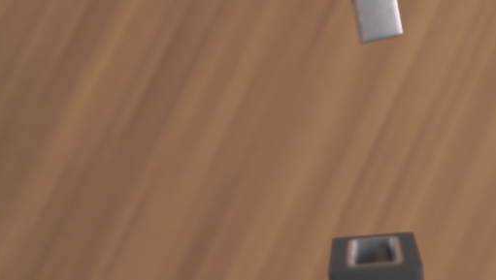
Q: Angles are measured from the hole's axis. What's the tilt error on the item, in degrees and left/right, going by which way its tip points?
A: 7° right
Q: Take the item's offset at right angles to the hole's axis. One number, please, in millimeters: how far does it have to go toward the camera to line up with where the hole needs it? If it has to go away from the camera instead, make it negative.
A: +3 mm
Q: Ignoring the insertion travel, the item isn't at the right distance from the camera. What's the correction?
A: Bring it closer to the camera.
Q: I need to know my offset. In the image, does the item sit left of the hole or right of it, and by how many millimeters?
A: Right of it, 3 mm
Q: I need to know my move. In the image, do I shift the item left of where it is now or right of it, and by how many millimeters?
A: Left of it, 3 mm
